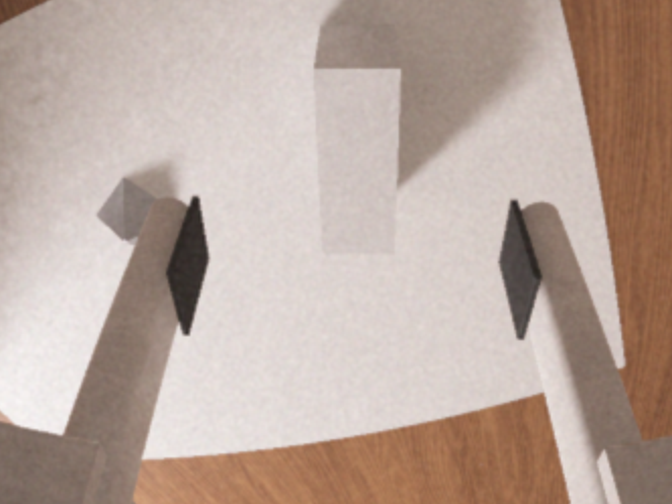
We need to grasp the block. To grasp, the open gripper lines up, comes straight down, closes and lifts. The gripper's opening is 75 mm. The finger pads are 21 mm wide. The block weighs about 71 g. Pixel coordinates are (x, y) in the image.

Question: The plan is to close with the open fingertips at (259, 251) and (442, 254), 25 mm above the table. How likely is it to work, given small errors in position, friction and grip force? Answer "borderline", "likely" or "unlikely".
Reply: borderline
